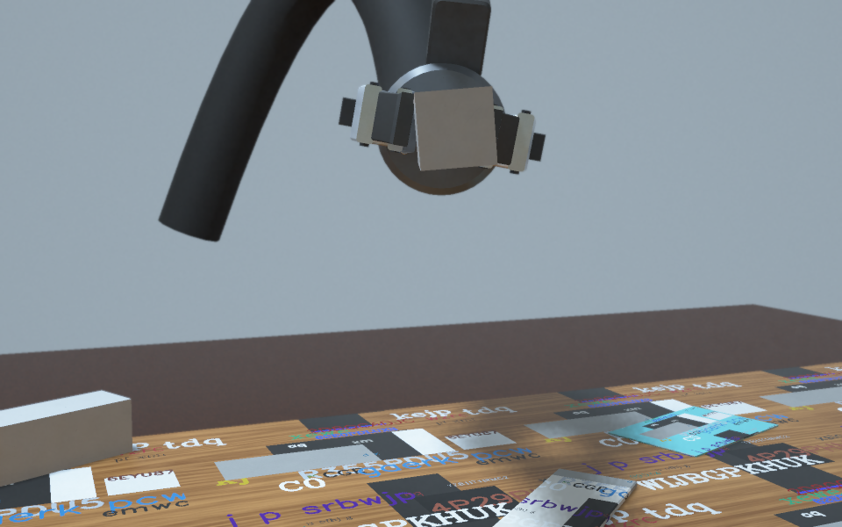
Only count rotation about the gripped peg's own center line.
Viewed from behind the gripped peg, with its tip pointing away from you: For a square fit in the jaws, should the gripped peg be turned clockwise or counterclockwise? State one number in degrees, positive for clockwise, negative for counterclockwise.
-15
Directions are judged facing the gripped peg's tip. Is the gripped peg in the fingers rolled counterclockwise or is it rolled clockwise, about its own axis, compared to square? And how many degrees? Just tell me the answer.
counterclockwise, 15°
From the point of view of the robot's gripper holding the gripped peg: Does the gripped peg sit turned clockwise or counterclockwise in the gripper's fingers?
clockwise
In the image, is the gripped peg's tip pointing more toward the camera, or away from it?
toward
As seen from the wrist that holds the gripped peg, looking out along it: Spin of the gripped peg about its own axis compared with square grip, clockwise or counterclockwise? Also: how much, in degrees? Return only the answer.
clockwise, 15°
